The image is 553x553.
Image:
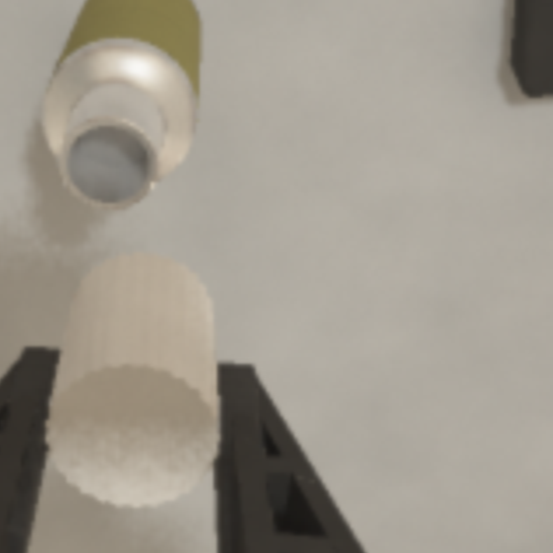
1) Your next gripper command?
Swing the gripped cap's back end 3.7 degrees away from the camera, pivoting on its leading end. Shift the gripped cap 9.6 mm left and 10.6 mm towards the camera. Then slide it straight on.

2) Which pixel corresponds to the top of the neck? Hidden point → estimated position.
(107, 165)

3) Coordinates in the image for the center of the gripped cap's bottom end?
(141, 316)

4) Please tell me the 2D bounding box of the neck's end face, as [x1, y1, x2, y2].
[57, 117, 158, 210]

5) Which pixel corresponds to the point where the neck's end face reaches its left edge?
(58, 156)

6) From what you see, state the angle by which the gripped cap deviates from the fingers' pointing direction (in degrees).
0.0

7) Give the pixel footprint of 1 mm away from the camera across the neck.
5.4

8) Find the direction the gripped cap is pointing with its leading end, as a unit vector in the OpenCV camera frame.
[0.10, -0.46, 0.88]

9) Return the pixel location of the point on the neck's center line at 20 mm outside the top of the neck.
(95, 217)

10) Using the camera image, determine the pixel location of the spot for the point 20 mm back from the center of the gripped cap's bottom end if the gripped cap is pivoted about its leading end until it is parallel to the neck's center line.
(131, 395)

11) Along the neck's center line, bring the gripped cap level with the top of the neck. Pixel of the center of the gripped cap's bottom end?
(152, 229)
